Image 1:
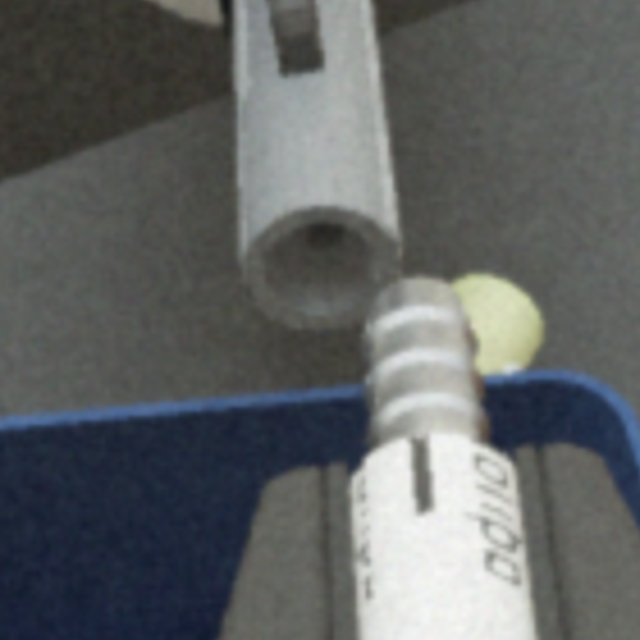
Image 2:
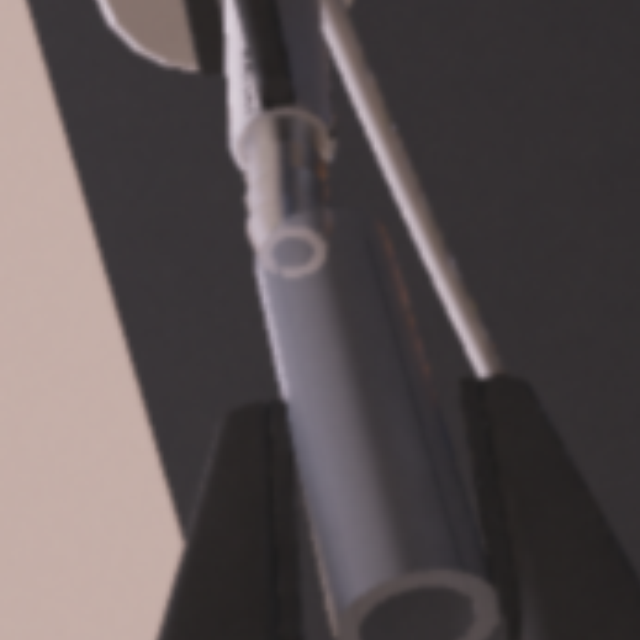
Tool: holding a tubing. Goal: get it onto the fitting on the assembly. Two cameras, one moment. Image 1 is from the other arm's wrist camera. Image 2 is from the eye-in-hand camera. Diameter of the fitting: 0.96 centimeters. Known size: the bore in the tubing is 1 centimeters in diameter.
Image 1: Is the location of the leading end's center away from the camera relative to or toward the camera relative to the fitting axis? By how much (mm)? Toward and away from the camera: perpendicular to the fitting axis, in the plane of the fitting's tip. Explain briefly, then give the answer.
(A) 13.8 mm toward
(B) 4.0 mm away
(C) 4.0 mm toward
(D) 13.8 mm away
Image 1: leading end at (321, 269), fitting at (416, 311)
Image 2: leading end at (323, 257), fitting at (292, 252)
Let g be the gap along the axis, d the offset away from image 1's camera, and s the offset to the right in image 1
s ≈ -7.7 mm
In image 1 it looks 4.3 mm out along the axis: 0.7 g - 0.71 d - 0.02 s = 4.3
In image 2 it looks 3.1 mm across the axis (right is positive): 0.99 d + 0.11 s = 3.1
Solving: g = 10.0 mm, d = 4.0 mm
Answer: B
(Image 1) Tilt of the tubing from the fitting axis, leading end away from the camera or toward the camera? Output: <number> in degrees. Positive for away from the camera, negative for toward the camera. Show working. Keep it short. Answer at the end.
Leading end at (321, 269)
30 mm back along its center line: (308, 82)
If it were straight, that would be at (311, 55)
The difference has a component of 26.2 px away from the camera
At about 8.39 px/mm, that's 26.2 / 8.39 = 3.1 mm
Its rear end leans asin(3.1 / 30) = 6° that way, so its leading end points toward the camera
Answer: -6
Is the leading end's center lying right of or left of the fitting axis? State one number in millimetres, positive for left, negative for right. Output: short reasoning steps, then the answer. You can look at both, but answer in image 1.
Leading end at (321, 269), fitting at (416, 311)
Gap along the axis ≈ 9.9 mm
Pushed straight on, it lands at (326, 351)
Its miss has a component of 93.4 px left
Scale that way ≈ 12.18 px/mm
Offset = 93.4 / 12.18 = 7.7 mm
Answer: +7.7
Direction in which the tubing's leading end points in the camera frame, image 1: [0.06, 0.68, -0.73]
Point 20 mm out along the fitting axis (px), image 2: (303, 385)
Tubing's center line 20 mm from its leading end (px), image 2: (359, 395)
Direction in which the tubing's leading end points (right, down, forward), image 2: [-0.18, -0.70, 0.69]
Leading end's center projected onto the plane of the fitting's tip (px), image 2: (317, 194)
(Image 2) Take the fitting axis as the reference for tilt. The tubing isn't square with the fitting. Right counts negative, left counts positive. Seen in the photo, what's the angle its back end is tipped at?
-6°
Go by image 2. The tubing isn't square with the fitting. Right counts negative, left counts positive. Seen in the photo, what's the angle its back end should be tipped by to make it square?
6°
